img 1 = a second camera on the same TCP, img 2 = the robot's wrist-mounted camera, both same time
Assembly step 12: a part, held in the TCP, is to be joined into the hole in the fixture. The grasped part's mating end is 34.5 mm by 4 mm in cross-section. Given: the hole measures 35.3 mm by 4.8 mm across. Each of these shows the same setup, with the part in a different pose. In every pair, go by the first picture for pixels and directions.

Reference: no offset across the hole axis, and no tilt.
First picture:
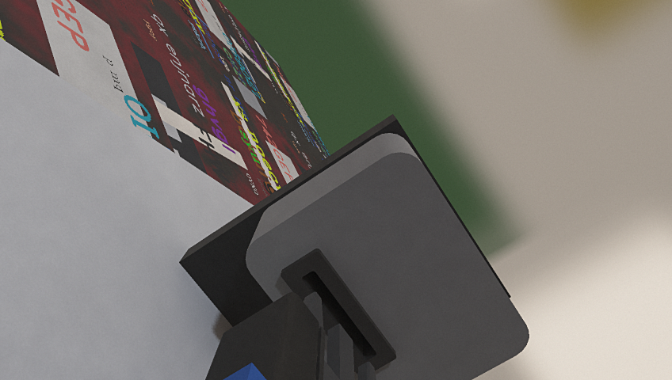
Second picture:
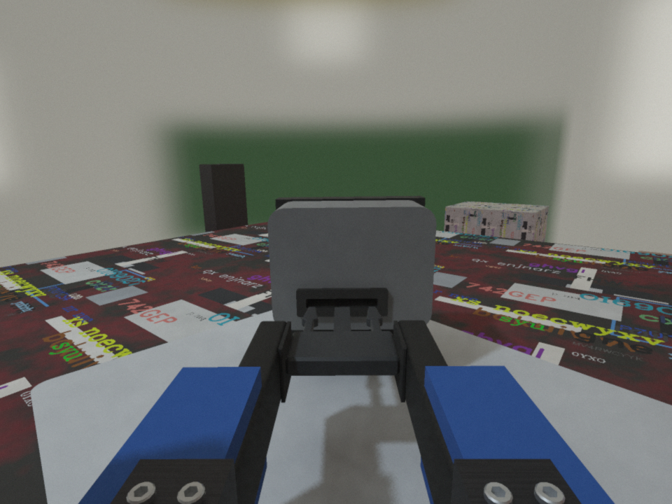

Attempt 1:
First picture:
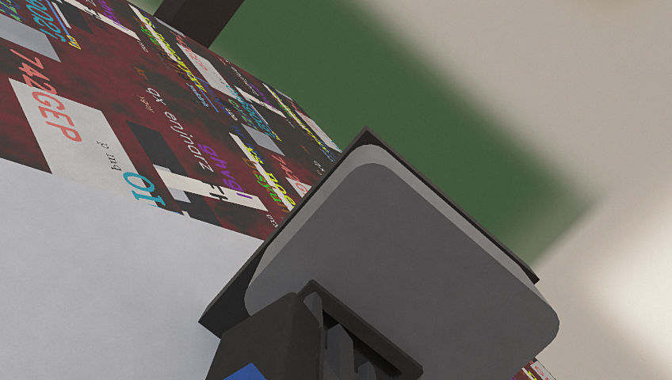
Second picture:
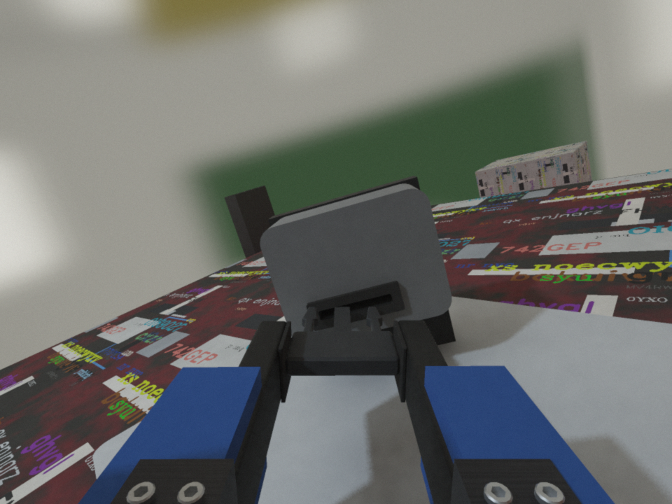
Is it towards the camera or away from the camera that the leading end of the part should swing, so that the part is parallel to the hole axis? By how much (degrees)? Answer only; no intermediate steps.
away, 2 degrees

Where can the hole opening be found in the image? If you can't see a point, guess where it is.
(353, 343)

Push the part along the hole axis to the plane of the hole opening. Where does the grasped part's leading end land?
(340, 329)

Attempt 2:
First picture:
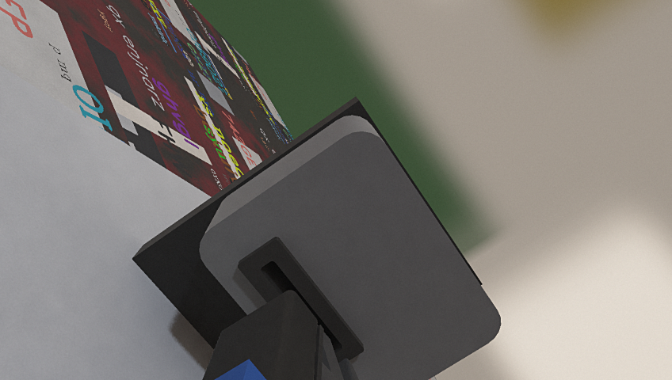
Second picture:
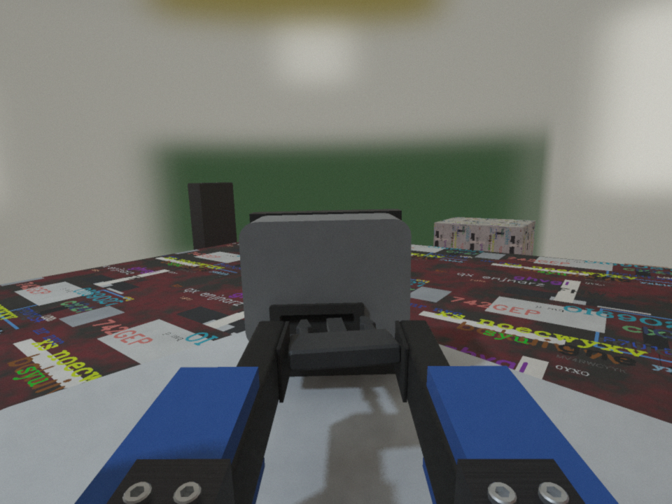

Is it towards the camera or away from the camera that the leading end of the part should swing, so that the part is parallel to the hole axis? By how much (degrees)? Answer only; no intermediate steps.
towards, 1 degree

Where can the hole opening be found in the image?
(302, 309)

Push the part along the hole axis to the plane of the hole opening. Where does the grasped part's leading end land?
(317, 329)

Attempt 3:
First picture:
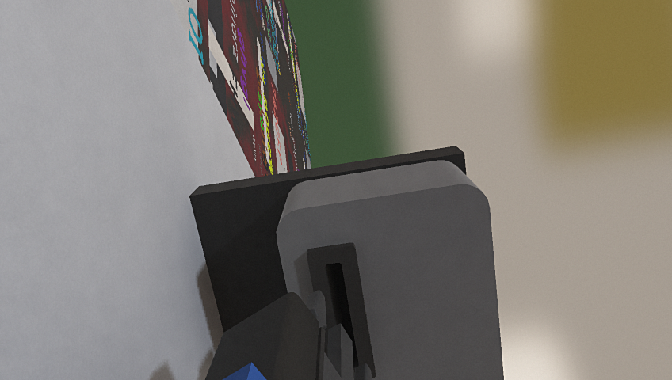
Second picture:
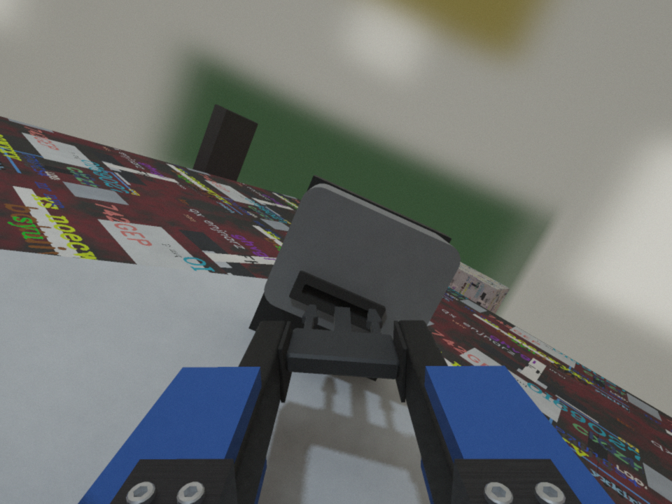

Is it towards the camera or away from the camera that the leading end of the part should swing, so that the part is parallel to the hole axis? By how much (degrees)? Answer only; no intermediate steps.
away, 1 degree

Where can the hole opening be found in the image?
(342, 317)

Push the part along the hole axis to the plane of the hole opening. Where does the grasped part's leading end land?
(340, 326)

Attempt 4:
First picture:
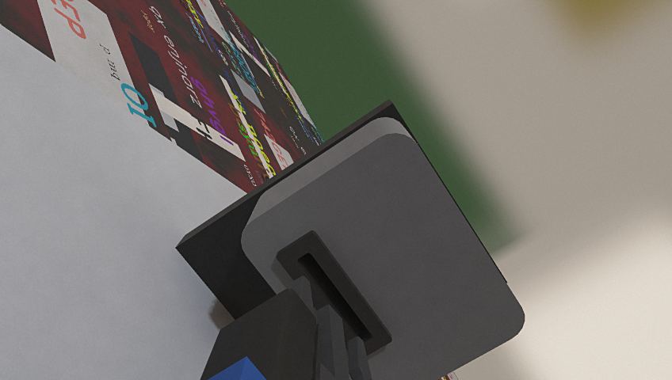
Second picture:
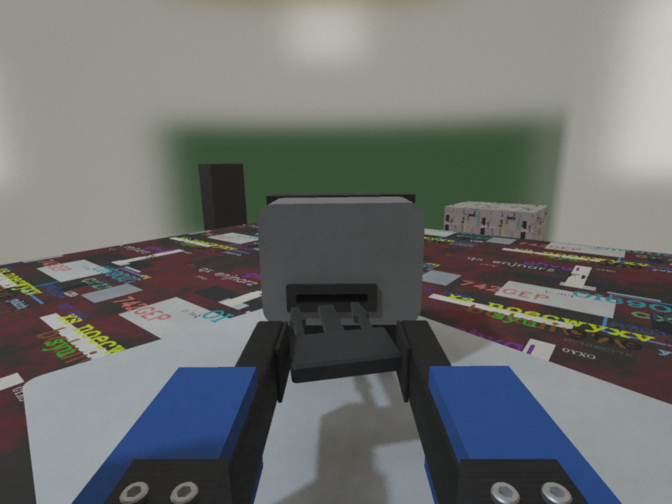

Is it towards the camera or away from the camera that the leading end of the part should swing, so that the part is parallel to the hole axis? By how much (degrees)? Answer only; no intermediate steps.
away, 11 degrees

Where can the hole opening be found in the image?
(335, 299)

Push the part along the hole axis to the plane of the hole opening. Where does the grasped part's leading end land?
(330, 293)

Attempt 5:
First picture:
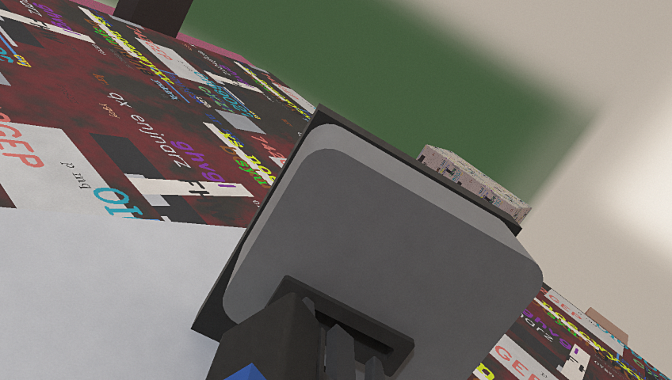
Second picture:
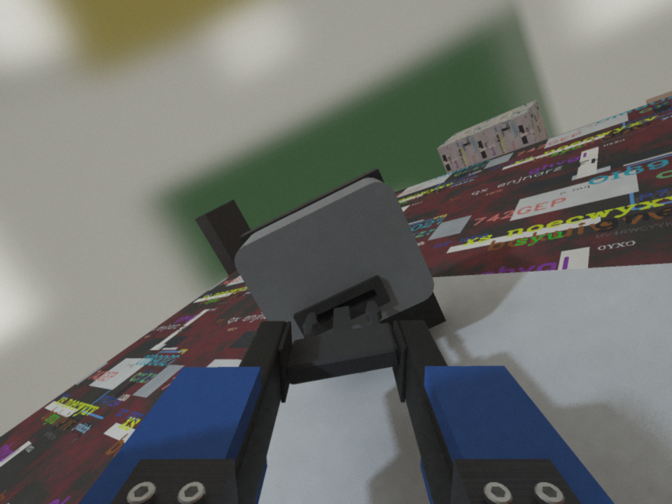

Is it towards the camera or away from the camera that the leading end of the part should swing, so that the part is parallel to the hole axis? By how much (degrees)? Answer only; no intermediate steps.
towards, 3 degrees

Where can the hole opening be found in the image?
(340, 329)

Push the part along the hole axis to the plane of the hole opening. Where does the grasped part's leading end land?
(340, 329)
